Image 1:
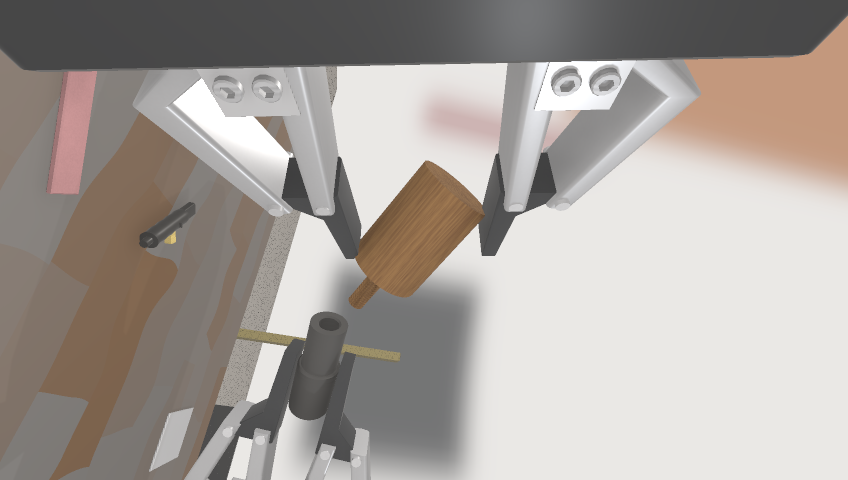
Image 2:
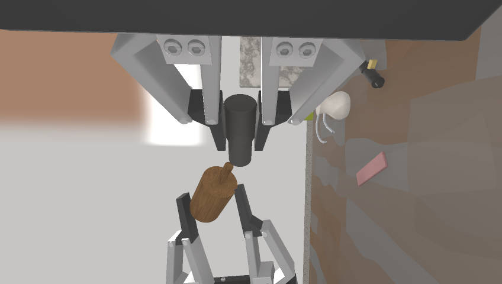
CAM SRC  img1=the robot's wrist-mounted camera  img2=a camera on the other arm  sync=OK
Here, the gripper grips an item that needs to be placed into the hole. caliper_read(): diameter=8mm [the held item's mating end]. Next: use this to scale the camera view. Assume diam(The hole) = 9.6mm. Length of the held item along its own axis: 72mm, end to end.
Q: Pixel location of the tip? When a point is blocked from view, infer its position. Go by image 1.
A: [355, 303]
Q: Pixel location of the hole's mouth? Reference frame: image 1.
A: [329, 323]
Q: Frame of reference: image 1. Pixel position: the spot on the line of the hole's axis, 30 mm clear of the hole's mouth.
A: [343, 268]
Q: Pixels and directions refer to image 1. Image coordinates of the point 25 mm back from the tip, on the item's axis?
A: [387, 266]
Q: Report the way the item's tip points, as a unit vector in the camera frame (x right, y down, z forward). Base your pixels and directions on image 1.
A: [-0.63, 0.71, 0.32]
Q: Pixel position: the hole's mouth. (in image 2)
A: [240, 158]
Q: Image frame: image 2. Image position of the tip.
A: [229, 165]
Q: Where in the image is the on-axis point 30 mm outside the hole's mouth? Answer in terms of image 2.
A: [239, 180]
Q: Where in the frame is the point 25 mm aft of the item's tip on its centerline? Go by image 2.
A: [219, 182]
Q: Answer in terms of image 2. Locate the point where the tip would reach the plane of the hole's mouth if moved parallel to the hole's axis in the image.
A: [228, 155]
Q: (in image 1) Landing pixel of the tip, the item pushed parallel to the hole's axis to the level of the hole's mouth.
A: [349, 324]
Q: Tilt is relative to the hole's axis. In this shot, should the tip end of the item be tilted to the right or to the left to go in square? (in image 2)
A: It should be tilted to the left.
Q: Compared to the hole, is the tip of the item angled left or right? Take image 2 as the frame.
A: Right.
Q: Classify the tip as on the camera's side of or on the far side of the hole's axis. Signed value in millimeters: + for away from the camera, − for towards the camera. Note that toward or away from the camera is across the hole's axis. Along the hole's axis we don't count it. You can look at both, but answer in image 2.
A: 3.2
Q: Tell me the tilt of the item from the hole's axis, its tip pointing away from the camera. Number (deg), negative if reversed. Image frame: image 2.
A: 0
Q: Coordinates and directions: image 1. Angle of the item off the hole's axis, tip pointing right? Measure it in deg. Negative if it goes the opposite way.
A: -22
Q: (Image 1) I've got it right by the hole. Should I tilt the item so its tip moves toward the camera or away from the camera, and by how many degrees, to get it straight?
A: Tip toward the camera, 2°
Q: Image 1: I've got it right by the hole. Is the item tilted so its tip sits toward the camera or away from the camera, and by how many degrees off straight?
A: Tip away from the camera, 2°
